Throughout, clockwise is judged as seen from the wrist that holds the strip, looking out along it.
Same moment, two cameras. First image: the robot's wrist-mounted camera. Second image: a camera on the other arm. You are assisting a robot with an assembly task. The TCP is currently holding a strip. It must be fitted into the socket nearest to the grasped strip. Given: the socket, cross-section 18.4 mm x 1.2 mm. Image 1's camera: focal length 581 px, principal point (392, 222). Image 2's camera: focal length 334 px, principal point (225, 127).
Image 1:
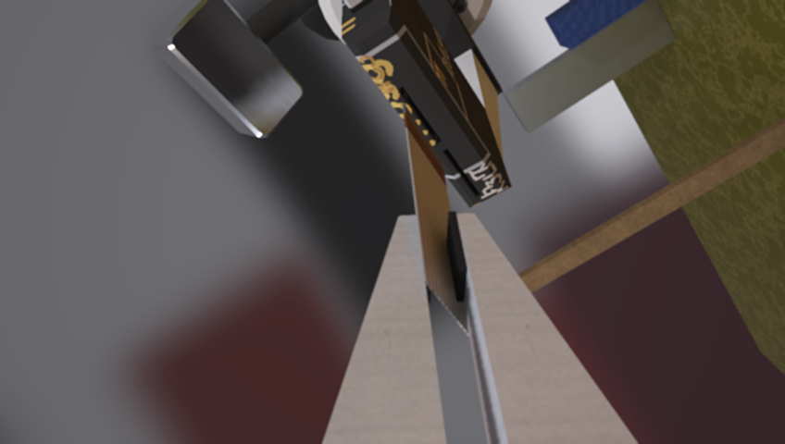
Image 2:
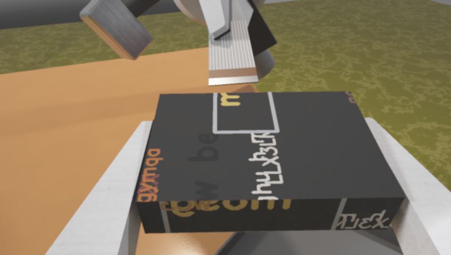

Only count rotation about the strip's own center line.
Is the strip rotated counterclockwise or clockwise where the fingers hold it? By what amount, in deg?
counterclockwise, 29.9°
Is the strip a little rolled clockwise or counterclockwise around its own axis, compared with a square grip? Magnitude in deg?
counterclockwise, 29.9°
